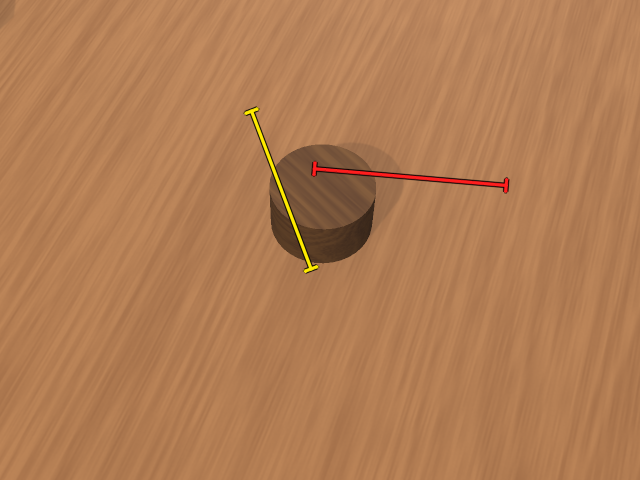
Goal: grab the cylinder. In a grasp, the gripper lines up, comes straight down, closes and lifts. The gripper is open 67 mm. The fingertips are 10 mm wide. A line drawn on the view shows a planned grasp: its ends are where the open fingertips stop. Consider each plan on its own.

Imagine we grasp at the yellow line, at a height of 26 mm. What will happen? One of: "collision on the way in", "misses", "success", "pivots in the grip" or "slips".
misses

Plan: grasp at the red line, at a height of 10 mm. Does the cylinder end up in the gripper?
No.

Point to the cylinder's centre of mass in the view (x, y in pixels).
[322, 203]
